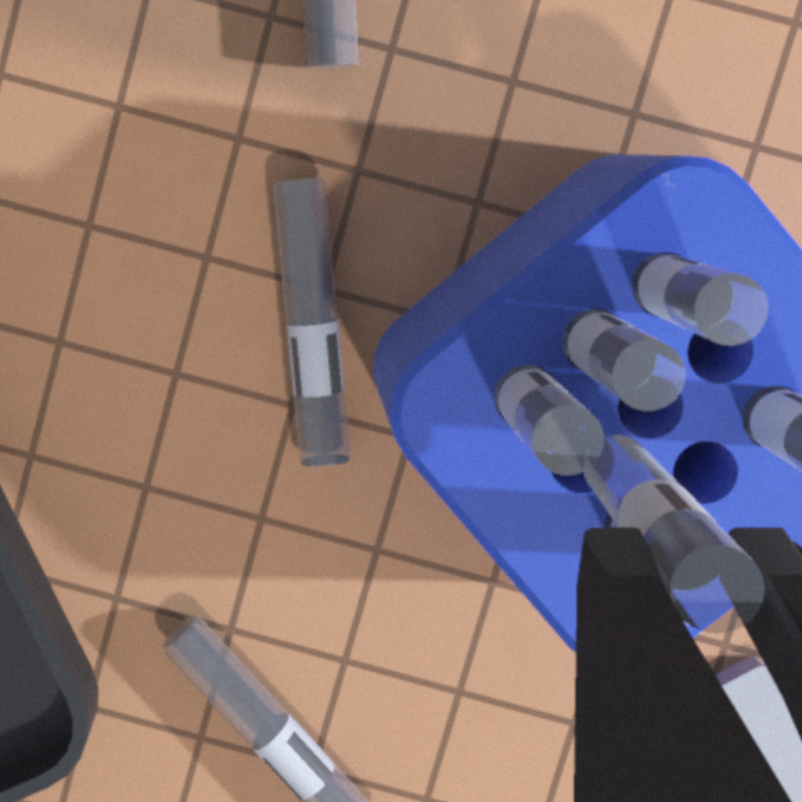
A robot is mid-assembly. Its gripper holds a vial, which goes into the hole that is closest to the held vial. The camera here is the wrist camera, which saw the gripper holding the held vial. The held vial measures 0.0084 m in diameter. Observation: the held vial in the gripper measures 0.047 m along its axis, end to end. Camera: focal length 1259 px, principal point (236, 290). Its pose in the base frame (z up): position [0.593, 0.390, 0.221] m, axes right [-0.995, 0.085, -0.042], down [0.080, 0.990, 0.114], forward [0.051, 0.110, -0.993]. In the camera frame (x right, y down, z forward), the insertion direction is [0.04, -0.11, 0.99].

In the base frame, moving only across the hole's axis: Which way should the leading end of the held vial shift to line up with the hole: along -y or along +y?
+y
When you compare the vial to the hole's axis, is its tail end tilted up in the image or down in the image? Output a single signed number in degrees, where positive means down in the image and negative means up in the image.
0
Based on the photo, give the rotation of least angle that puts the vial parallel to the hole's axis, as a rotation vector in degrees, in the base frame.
[-1, -3, 0]
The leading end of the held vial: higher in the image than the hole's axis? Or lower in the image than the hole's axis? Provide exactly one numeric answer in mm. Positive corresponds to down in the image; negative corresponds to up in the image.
-2.5
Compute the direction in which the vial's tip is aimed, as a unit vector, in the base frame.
[-0.06, 0.01, -1.00]
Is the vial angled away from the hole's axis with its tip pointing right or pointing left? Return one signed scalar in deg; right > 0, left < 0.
3
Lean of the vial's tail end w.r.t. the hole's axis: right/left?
Left
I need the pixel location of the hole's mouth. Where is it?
(581, 462)
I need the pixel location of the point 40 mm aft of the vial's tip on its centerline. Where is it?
(697, 565)
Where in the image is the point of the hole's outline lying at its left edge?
(549, 461)
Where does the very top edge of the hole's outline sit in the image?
(582, 430)
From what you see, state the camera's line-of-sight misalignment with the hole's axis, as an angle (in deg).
19°
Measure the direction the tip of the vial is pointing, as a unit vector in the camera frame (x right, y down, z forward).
[0.10, -0.11, 0.99]
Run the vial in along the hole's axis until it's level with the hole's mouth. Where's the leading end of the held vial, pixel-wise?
(593, 444)
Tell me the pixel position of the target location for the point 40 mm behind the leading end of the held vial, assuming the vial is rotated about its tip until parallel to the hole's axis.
(720, 568)
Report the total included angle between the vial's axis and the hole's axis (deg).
3°
